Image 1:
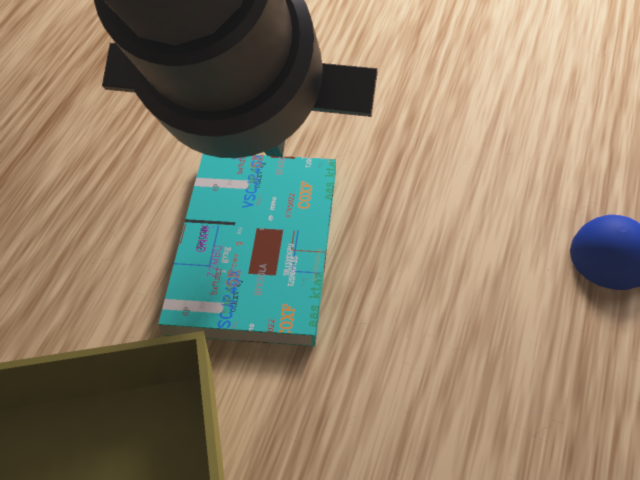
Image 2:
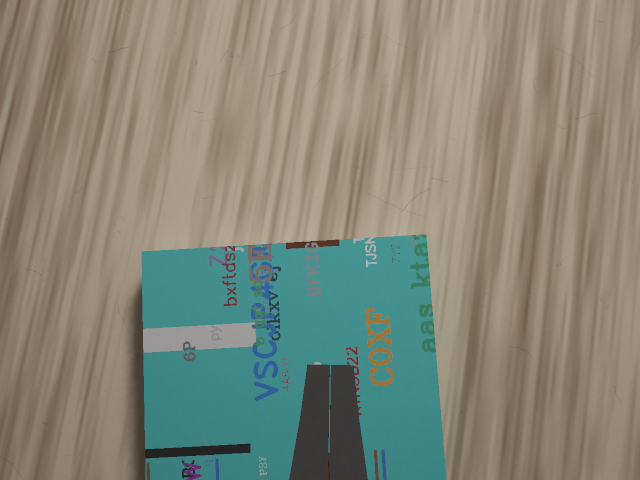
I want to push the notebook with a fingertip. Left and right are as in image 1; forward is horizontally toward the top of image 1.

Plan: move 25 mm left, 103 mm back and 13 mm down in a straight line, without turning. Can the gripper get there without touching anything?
Yes.
